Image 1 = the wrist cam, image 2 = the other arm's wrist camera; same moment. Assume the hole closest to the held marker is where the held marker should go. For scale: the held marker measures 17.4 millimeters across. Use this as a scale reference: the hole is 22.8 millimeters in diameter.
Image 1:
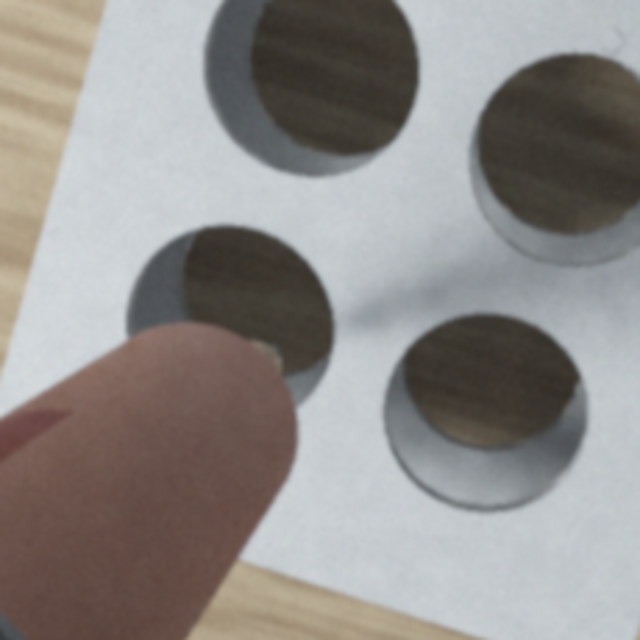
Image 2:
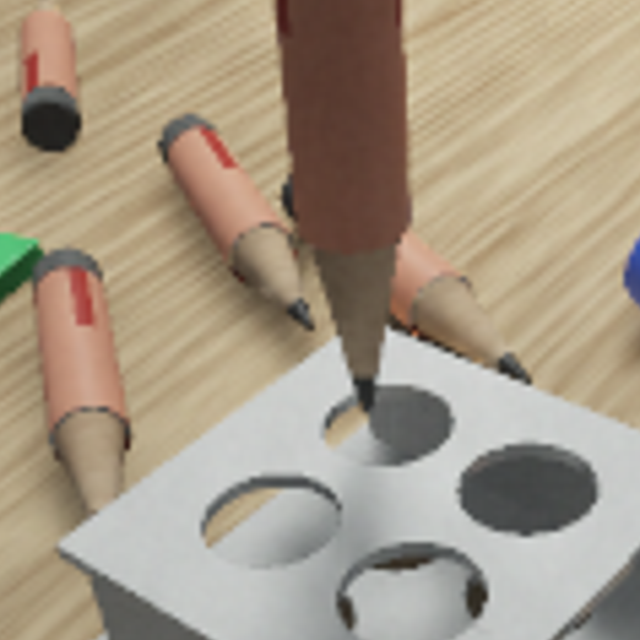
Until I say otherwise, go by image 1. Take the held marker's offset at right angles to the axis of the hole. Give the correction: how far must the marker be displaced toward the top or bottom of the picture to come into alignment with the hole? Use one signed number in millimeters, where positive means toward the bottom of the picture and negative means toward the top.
-1 mm

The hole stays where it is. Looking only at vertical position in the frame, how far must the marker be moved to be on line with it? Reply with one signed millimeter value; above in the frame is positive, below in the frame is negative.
+1 mm

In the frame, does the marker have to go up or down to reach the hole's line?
It has to go up in the frame.

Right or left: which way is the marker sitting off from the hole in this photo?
right

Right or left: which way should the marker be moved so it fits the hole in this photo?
left

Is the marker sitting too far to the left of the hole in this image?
No

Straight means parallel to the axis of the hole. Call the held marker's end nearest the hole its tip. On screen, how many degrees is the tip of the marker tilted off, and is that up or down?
3°, down
